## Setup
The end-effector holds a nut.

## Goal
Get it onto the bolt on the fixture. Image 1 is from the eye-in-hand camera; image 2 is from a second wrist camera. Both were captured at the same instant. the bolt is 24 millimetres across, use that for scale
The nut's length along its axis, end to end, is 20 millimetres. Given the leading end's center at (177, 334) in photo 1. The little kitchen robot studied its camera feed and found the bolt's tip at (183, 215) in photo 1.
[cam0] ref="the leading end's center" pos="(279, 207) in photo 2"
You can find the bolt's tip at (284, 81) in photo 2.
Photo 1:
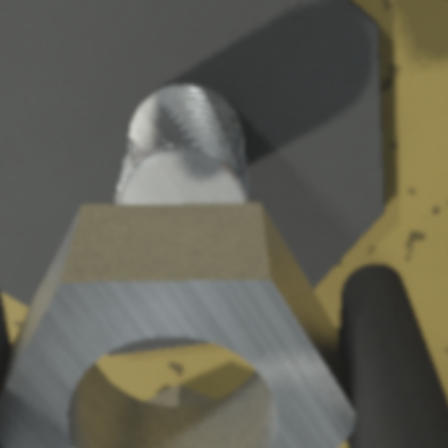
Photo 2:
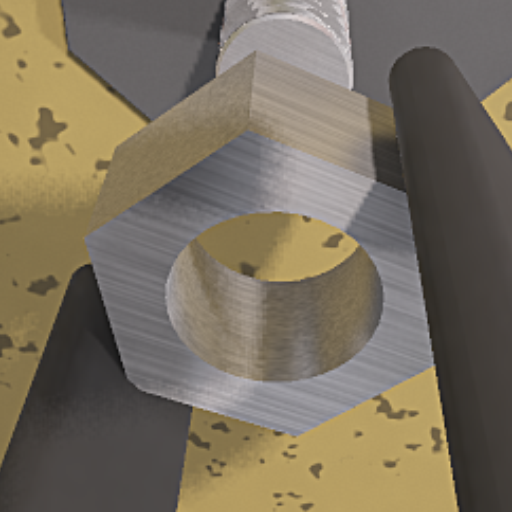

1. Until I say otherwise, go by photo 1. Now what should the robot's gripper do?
It's lined up and straight, so guide it straight on.

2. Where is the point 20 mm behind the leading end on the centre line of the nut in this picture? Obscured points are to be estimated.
(173, 423)

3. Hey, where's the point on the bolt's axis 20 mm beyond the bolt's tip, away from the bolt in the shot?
(180, 269)

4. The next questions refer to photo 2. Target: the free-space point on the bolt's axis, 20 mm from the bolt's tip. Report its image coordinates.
(282, 138)

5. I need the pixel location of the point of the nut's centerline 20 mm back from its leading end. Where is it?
(275, 301)

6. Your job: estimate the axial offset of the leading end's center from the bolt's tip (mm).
39 mm

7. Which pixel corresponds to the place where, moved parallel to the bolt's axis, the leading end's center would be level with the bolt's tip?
(284, 81)

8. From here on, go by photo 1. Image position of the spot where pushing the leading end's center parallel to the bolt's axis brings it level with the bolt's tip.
(183, 215)
